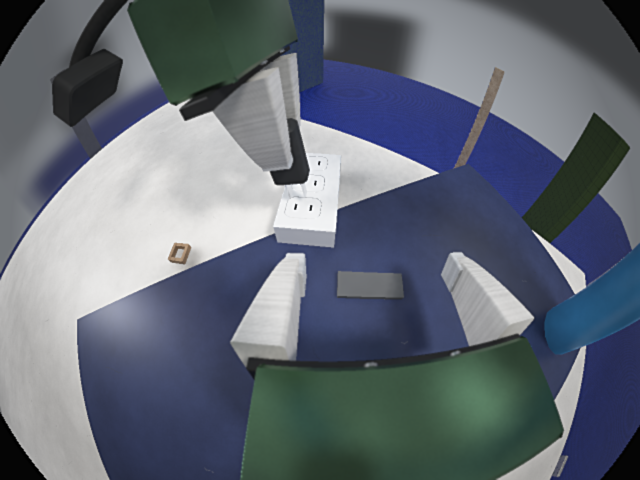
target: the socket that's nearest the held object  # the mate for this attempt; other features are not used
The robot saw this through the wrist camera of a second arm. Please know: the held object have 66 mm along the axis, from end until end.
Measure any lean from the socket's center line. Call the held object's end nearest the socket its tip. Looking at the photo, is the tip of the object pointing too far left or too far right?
It's pointing too far right.

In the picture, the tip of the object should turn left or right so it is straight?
left

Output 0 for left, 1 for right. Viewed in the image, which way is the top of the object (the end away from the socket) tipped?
0

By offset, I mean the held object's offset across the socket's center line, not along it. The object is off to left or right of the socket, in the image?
Left

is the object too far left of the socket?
yes

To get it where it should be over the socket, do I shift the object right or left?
right

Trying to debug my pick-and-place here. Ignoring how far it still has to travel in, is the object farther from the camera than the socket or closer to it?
Farther

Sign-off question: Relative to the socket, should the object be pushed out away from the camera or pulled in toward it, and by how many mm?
In toward the camera, 7.9 mm

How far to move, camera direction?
7.9 mm toward the camera.
